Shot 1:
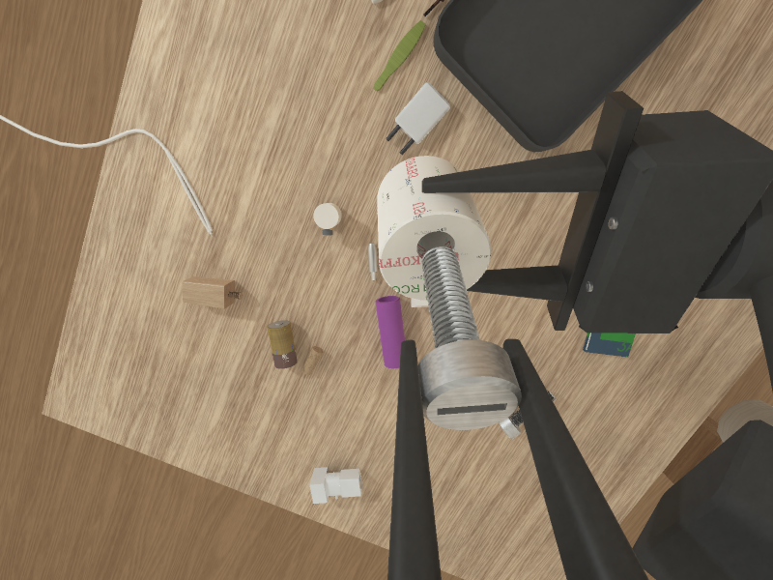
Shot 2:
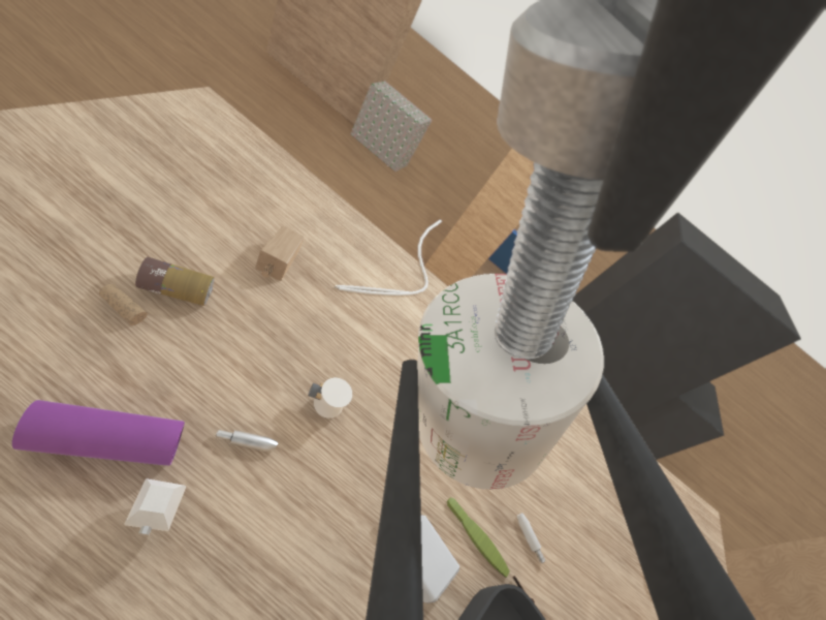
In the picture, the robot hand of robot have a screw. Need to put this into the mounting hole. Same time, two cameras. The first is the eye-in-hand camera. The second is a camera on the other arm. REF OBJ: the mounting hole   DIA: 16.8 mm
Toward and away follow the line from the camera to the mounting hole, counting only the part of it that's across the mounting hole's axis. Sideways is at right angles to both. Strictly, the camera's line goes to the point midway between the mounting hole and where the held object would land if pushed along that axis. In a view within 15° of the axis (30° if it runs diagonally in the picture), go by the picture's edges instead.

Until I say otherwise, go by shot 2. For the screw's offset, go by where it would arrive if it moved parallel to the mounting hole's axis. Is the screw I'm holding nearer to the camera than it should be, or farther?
It's nearer than it should be.
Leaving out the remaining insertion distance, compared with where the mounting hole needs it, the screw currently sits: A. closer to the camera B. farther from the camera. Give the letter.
A
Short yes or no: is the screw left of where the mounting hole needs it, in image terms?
Yes
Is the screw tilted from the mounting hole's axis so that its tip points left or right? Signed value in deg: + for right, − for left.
1
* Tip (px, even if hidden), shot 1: (439, 259)
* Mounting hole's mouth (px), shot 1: (435, 247)
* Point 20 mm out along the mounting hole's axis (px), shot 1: (442, 277)
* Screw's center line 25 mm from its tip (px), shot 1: (447, 300)
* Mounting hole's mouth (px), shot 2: (538, 337)
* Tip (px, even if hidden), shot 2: (522, 335)
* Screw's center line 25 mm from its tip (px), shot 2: (545, 269)
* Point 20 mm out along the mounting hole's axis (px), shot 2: (558, 289)
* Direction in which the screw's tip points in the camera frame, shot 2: [0.02, 0.63, 0.77]
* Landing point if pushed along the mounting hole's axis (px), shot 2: (520, 341)
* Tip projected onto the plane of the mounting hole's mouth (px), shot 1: (438, 256)
